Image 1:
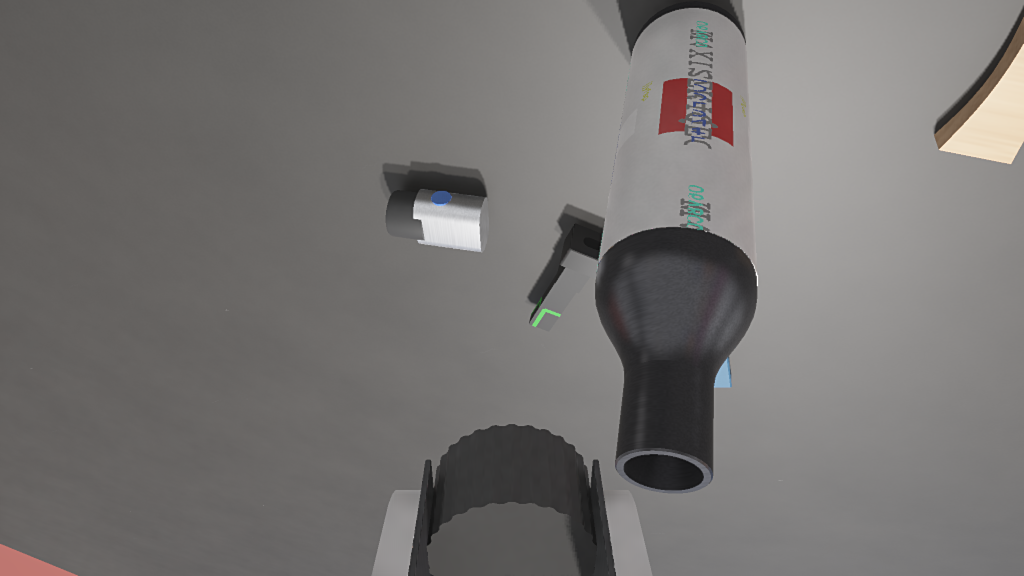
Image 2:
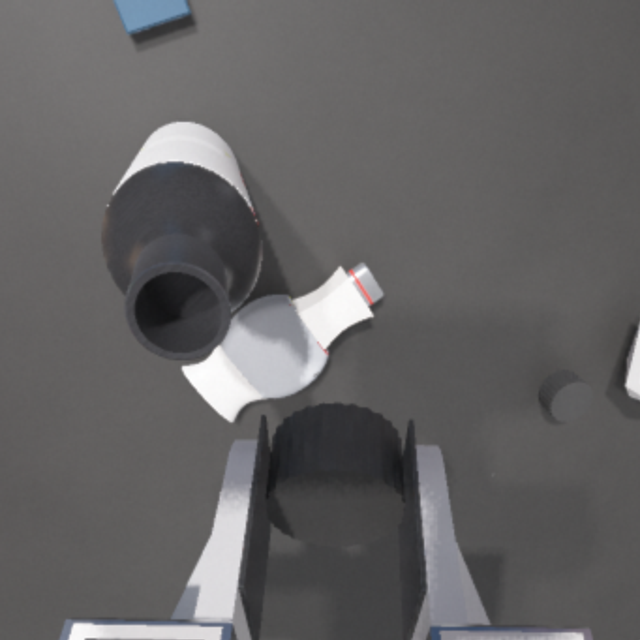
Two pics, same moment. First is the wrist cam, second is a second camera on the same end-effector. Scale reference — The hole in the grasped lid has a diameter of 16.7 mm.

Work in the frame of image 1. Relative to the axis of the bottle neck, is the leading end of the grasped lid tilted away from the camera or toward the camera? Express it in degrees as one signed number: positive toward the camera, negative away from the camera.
-18

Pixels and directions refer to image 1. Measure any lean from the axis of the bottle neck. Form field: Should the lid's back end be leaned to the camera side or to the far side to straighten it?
The back end should be leaned 18° to the far side.

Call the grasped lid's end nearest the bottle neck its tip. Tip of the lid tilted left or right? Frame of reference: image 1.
Left

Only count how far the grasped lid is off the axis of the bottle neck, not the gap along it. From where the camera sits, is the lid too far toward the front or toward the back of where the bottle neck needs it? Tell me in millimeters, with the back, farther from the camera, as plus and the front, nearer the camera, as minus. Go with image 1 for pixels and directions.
-18.3 mm

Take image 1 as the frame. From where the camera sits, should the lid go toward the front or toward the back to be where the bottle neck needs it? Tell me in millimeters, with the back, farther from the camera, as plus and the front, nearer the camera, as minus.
+18.3 mm
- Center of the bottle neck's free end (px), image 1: (662, 473)
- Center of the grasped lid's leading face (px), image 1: (512, 480)
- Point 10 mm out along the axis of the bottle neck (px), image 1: (659, 534)
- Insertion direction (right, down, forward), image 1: [0.20, -0.75, 0.63]
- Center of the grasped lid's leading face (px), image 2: (337, 447)
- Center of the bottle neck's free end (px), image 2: (179, 314)
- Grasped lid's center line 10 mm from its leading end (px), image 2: (335, 500)
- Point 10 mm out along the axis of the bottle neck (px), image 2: (176, 339)
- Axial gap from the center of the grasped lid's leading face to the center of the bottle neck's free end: 13.5 mm
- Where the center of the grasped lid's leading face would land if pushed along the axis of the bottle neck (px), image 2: (322, 405)
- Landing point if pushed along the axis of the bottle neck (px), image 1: (530, 393)

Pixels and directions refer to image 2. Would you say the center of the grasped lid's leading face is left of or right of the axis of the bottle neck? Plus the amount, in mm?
20.1 mm right

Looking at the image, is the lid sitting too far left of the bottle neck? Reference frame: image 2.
No
